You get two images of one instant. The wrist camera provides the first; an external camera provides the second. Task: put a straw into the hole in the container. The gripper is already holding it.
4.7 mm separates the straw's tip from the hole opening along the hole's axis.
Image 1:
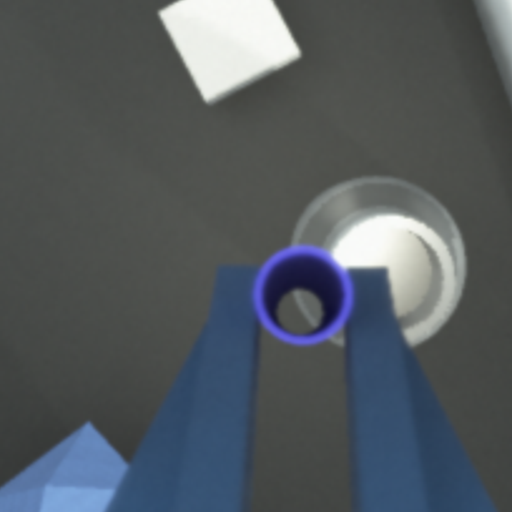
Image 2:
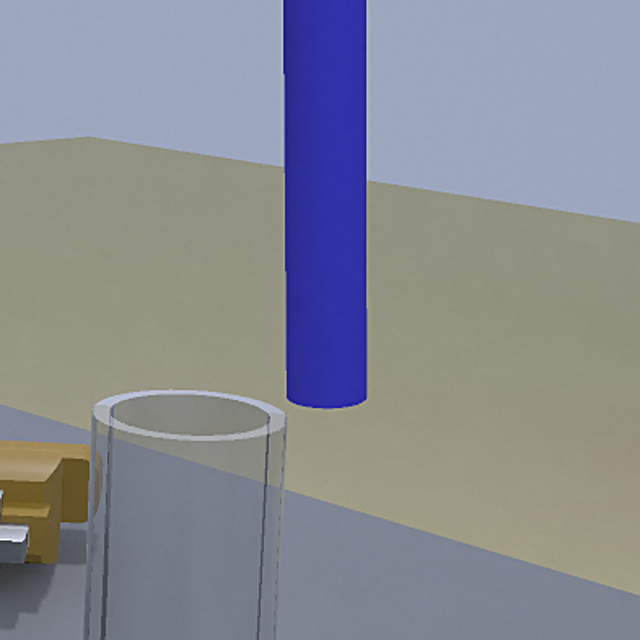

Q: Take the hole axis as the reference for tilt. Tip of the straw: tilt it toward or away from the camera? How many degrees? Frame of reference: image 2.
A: Toward, 3°

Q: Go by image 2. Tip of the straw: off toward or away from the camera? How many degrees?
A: Away, 3°

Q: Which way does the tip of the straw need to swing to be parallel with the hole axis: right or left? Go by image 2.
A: left

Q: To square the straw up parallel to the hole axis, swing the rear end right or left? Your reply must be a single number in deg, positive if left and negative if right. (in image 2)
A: -3

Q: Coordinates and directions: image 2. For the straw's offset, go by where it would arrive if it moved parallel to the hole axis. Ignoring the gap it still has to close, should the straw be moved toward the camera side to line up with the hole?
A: No

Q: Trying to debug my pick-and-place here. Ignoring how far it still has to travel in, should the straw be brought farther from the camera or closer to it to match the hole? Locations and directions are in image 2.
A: Farther

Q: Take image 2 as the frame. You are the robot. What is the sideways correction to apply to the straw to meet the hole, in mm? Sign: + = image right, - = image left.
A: -14.5 mm
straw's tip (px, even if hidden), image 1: (299, 312)
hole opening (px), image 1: (391, 279)
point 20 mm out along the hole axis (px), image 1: (398, 285)
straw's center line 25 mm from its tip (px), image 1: (300, 310)
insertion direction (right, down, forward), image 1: [0.00, 0.04, 1.00]
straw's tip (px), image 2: (326, 396)
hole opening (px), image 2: (189, 414)
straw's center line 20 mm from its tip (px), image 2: (325, 209)
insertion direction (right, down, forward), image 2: [-0.04, 0.99, 0.12]
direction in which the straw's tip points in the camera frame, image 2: [0.02, 0.99, 0.17]
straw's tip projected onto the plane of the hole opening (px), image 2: (324, 440)
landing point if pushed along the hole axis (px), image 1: (299, 310)
